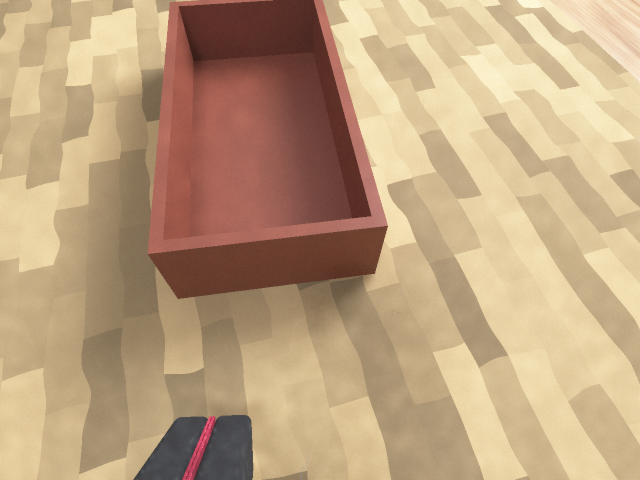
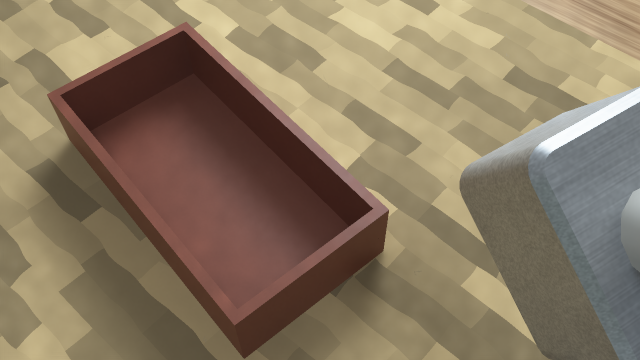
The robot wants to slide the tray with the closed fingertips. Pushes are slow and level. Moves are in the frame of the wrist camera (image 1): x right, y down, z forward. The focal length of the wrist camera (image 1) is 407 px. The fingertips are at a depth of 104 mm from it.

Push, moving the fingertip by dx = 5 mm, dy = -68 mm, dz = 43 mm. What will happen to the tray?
It slides along with almost no turn.

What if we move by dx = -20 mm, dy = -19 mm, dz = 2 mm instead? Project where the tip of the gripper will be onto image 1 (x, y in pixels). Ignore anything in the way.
(138, 372)
